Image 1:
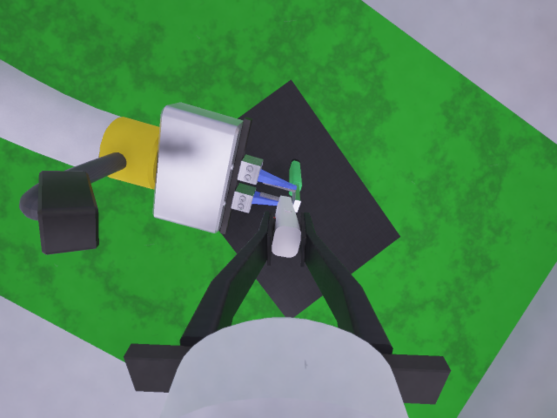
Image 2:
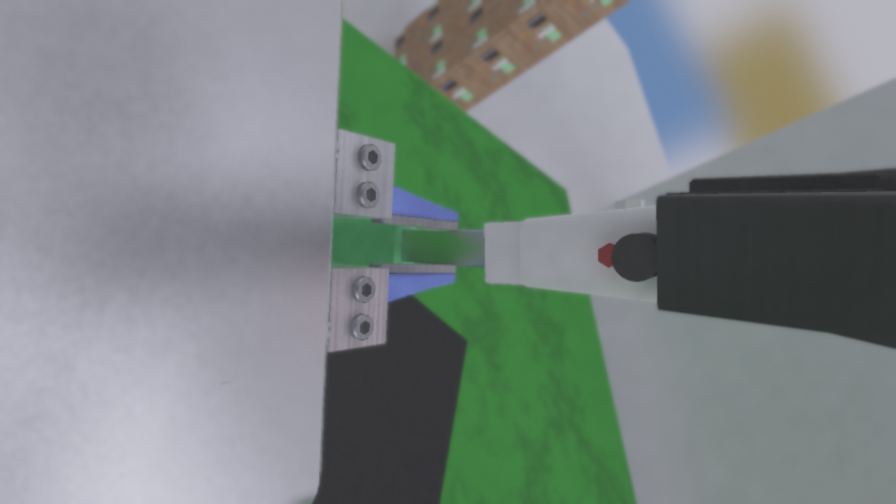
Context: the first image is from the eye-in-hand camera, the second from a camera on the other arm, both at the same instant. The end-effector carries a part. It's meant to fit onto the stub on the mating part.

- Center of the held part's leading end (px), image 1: [284, 204]
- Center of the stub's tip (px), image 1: [296, 206]
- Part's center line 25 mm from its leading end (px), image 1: [284, 217]
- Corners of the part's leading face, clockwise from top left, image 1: [280, 195], [291, 197], [287, 213], [276, 211]
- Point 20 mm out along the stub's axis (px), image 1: [296, 217]
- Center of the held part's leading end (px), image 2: [493, 252]
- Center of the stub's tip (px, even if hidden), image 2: [510, 249]
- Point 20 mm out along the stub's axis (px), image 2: [579, 253]
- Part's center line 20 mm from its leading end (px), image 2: [567, 252]
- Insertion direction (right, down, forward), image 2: [-0.79, -0.04, 0.61]
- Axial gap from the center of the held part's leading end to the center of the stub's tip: 1.4 mm
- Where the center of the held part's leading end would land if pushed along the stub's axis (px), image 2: [489, 251]
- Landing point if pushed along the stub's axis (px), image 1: [284, 203]
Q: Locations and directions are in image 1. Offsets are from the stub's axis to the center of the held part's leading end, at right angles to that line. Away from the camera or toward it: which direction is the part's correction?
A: Away from the camera.
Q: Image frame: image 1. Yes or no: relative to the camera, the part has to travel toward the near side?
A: No
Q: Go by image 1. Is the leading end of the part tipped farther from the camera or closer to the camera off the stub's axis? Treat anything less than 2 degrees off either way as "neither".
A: neither
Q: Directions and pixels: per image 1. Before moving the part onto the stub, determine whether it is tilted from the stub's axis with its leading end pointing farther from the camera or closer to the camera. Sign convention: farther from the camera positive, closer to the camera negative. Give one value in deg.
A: 1.4
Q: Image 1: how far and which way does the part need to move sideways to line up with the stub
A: 10.3 mm right
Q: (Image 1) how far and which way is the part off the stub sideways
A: 10.3 mm left
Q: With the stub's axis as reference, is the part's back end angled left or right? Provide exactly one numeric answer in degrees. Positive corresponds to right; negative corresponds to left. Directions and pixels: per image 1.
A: 2.8
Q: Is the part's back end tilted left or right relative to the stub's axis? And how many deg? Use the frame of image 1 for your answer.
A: 2.8 degrees right
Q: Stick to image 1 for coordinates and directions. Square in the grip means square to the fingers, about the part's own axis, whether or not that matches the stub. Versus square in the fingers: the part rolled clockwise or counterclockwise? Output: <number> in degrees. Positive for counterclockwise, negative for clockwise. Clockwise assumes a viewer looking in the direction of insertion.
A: -9.7
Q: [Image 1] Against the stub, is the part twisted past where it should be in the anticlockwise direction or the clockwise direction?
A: anticlockwise
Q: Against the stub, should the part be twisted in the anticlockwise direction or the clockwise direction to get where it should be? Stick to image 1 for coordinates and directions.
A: clockwise
